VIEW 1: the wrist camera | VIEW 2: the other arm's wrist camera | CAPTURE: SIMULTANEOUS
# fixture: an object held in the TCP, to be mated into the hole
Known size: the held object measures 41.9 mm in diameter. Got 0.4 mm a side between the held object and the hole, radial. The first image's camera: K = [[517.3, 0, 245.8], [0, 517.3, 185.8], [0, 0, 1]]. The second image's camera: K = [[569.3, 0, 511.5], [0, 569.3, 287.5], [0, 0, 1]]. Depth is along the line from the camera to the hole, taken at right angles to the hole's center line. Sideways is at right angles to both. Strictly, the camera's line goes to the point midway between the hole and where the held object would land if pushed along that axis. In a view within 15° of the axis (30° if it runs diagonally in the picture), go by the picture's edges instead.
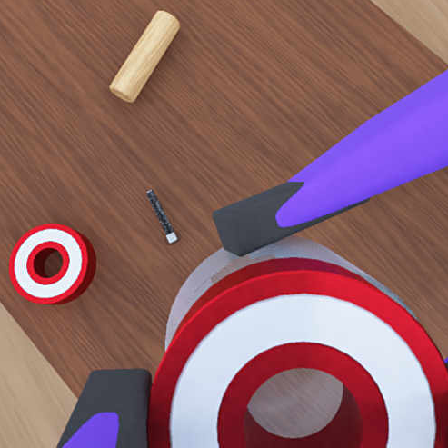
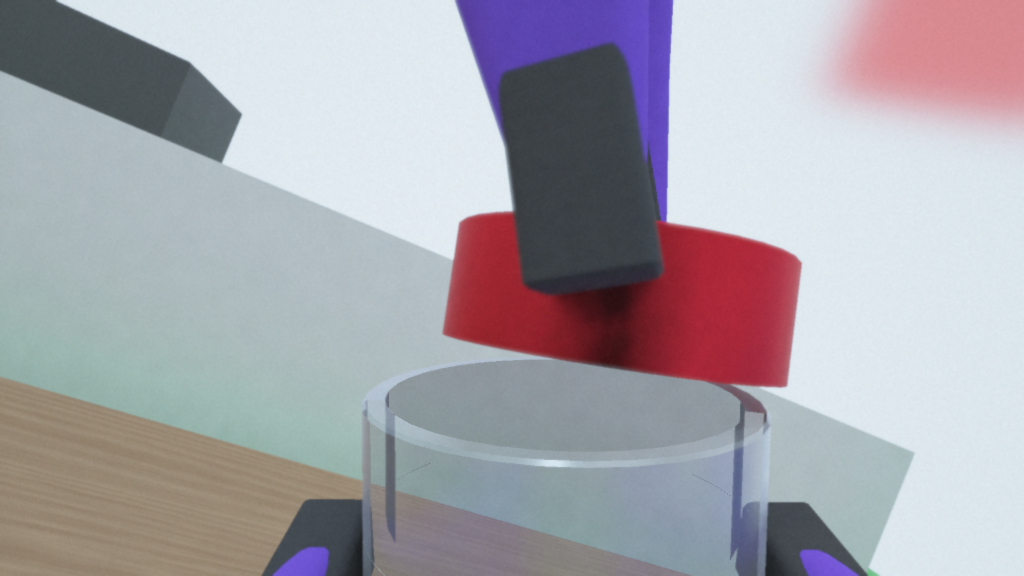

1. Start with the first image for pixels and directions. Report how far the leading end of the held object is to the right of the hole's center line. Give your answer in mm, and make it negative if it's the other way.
-0.9
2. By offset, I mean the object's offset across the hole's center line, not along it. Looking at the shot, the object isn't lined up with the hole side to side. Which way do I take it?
Right
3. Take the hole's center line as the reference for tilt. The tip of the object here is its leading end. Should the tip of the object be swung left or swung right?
It should be swung left.
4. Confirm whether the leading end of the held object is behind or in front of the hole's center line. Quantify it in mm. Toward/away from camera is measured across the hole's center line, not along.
In front, 6.1 mm
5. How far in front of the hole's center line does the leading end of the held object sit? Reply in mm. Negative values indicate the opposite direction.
+6.1
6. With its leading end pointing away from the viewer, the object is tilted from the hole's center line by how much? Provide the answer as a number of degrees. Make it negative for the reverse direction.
+8
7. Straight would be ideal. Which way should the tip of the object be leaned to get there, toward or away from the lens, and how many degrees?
Toward the lens, 8°
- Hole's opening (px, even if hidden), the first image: [307, 403]
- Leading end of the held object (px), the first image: [293, 388]
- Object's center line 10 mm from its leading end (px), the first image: [299, 415]
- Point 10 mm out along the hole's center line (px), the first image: [324, 436]
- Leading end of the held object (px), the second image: [605, 356]
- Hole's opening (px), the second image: [560, 391]
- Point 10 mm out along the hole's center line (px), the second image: [561, 312]
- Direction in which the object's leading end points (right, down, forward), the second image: [-0.14, 0.99, -0.04]
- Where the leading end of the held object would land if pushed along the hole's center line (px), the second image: [605, 389]
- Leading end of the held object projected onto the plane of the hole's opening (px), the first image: [287, 376]
